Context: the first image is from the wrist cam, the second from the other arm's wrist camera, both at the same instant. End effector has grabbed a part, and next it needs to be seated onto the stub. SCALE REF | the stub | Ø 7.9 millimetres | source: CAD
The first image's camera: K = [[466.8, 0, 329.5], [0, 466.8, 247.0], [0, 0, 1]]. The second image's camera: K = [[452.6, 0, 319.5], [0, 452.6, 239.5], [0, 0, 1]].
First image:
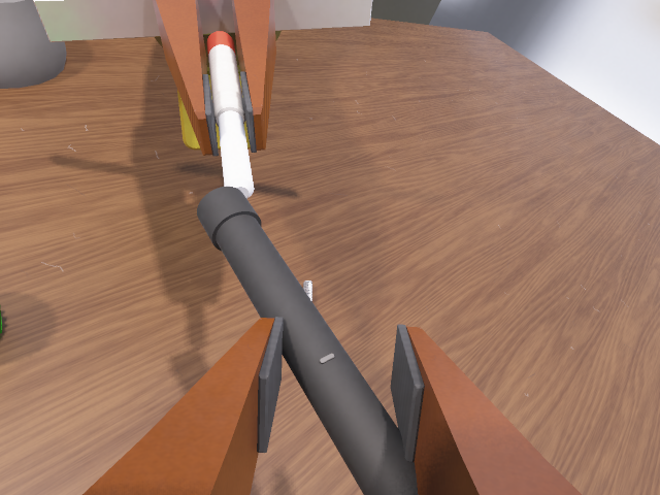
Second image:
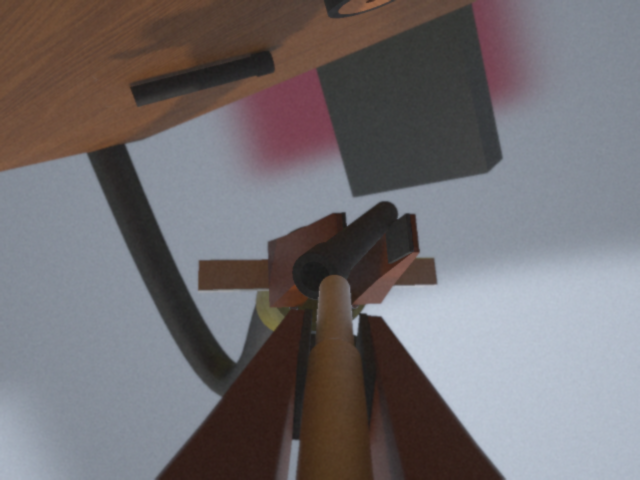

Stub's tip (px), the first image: (240, 193)
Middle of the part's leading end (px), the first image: (221, 206)
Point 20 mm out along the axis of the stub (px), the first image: (247, 247)
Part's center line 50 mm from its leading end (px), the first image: (312, 351)
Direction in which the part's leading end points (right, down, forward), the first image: [-0.51, -0.66, 0.55]
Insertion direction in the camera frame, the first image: [-0.21, -0.74, 0.64]
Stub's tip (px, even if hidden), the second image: (334, 286)
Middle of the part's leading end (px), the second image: (314, 276)
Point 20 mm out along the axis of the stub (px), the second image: (334, 261)
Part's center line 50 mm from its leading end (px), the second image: (363, 232)
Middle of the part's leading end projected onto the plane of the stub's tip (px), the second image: (314, 280)
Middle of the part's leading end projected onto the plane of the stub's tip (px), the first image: (220, 199)
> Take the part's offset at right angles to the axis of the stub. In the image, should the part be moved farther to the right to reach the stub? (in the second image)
Yes
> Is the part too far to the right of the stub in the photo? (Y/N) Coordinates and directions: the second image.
N
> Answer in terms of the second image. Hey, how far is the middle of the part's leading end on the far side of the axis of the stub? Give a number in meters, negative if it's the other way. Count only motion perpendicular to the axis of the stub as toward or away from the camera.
-0.0014
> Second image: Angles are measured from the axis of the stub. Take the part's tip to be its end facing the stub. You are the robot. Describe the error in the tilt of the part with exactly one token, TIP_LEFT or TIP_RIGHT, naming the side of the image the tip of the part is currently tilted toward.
TIP_LEFT
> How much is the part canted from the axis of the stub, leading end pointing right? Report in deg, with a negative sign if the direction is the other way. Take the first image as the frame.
-19
